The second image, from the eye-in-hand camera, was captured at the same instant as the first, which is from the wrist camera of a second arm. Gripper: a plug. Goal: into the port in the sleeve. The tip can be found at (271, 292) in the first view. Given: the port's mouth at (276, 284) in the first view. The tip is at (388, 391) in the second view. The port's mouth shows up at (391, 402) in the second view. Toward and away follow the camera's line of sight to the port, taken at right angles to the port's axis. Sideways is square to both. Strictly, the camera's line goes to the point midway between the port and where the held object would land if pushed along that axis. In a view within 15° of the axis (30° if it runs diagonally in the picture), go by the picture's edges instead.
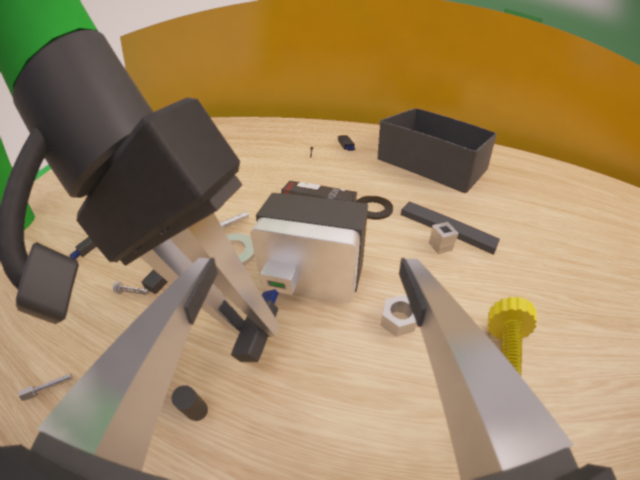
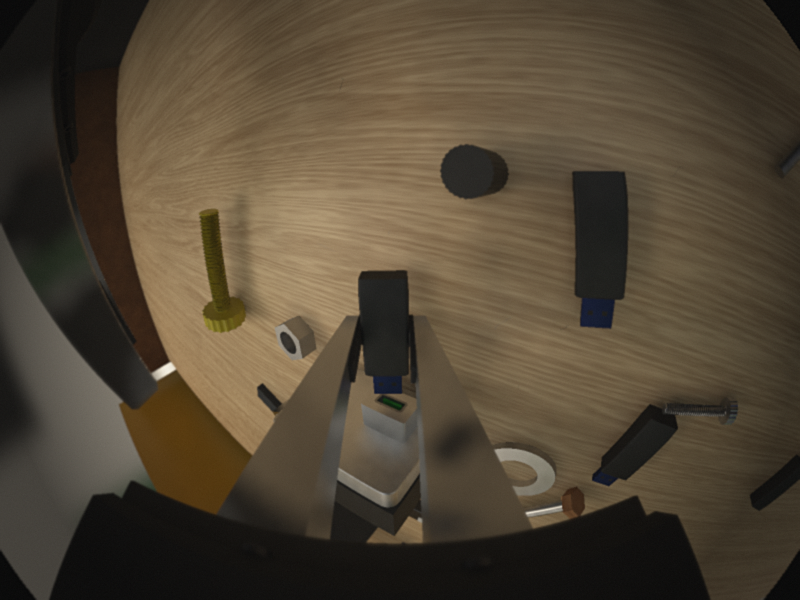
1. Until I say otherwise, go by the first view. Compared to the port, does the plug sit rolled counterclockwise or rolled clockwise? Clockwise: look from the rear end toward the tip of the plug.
counterclockwise
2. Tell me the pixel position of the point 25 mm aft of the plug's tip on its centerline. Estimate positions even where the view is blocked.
(258, 321)
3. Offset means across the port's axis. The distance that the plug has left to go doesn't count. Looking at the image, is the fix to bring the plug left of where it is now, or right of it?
The fix is to bring it right.
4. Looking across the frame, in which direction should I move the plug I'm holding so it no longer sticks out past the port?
To the right.
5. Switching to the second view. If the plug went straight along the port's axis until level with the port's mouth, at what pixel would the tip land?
(388, 405)
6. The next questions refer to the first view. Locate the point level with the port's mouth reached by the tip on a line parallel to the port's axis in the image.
(275, 282)
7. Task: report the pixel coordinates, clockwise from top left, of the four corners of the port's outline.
(267, 280), (284, 283), (284, 288), (268, 285)
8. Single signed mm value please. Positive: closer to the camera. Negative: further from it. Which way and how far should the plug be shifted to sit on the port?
-1.8
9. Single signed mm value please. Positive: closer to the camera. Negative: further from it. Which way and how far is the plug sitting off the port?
1.8
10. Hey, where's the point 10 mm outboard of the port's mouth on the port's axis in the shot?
(271, 294)
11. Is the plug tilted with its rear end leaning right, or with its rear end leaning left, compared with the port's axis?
right
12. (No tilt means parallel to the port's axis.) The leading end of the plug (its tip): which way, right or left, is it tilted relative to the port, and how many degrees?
Left, 3°
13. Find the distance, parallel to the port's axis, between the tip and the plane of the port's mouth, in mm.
9.2 mm
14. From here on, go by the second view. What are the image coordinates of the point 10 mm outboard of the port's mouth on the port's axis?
(390, 386)
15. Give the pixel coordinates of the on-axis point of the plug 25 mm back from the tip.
(386, 342)
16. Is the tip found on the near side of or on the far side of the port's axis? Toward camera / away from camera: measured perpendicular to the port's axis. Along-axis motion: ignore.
near side
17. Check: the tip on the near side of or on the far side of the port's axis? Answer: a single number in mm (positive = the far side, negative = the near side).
-1.8
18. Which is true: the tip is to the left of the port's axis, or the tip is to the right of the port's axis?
left
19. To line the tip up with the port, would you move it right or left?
right
